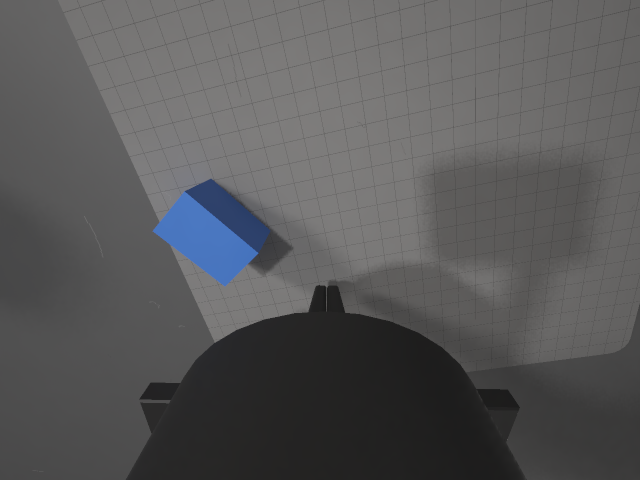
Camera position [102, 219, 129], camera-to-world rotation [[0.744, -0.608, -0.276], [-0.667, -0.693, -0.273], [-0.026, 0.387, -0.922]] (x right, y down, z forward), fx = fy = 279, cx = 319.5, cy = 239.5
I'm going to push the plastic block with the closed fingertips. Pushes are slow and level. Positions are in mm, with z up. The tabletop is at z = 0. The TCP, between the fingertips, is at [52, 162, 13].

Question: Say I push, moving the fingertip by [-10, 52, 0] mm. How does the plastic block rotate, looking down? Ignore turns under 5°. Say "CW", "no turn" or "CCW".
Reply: CCW

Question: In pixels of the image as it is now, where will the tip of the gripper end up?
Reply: [233, 228]

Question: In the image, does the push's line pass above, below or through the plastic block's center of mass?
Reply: Above it
